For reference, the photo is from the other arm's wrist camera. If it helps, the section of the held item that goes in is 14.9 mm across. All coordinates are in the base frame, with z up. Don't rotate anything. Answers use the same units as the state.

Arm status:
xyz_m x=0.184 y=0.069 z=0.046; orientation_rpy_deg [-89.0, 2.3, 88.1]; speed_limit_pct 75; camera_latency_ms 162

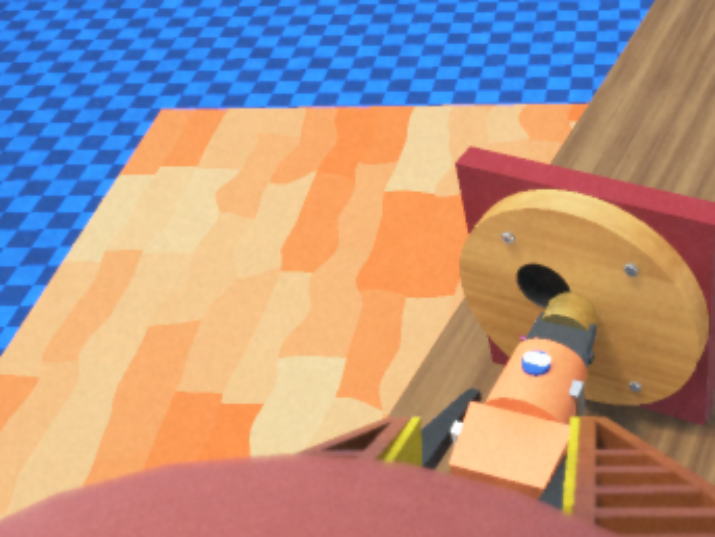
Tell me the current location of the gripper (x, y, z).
x=0.184 y=0.069 z=0.046
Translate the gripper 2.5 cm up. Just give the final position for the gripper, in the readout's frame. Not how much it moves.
x=0.184 y=0.069 z=0.071
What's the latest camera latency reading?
162 ms
